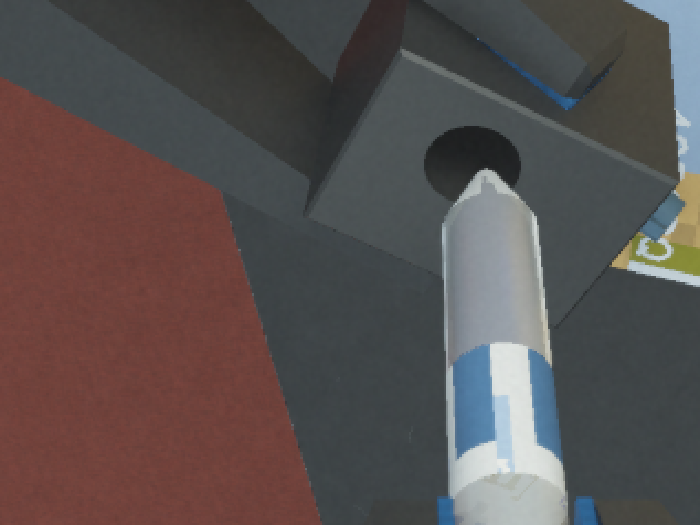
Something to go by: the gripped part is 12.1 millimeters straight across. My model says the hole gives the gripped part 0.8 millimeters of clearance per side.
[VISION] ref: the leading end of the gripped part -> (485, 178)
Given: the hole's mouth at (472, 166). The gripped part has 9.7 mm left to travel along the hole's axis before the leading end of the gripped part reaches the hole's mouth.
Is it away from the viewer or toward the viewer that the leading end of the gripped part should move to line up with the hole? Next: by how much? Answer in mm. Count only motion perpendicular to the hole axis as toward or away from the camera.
5.4 mm away

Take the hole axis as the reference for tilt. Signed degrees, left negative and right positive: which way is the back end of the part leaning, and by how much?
+5°

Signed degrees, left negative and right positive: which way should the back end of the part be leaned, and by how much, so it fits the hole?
-5°
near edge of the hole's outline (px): (475, 125)
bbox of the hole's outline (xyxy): [424, 126, 520, 204]
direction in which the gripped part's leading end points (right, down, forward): [0.03, -0.74, 0.68]
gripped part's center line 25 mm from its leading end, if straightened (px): (475, 304)
